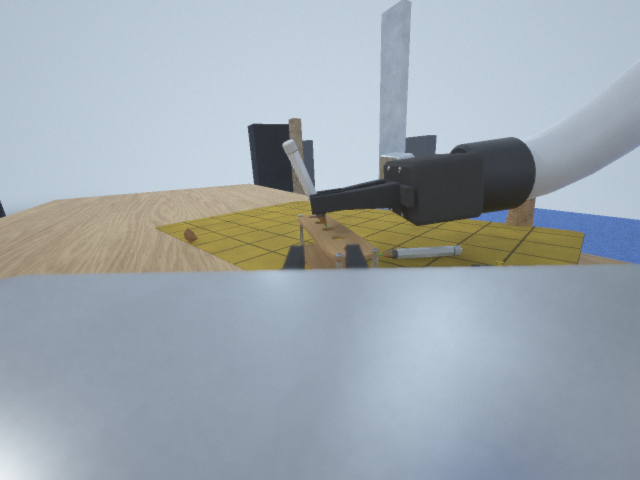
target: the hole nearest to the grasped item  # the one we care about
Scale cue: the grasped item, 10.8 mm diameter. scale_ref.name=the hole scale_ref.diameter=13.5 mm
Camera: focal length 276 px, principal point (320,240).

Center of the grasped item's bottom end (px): (326,226)
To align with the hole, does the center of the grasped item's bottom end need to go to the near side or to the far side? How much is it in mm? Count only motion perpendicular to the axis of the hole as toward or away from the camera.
Hard to tell from this view: somewhere between 16.0 mm to the near side and 1.0 mm to the far side. A closer look or another angle would help.
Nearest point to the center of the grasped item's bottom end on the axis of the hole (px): (328,228)
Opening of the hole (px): (329,229)
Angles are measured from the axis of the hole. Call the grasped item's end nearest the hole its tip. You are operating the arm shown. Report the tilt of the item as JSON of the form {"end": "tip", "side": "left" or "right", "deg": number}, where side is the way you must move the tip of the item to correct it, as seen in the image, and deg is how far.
{"end": "tip", "side": "left", "deg": 19.1}
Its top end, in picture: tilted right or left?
left
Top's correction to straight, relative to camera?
18.6° away from the camera.
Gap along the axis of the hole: 0.4 mm
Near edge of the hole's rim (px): (329,231)
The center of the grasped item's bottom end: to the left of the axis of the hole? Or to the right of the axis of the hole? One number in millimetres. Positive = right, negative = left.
-2.4
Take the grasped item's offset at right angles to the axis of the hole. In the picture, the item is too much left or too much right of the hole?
Too much left
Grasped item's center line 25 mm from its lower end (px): (317,206)
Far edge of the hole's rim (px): (328,227)
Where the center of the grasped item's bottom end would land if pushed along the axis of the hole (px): (326,227)
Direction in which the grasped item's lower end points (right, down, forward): [0.37, 0.76, 0.54]
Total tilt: 26.5°
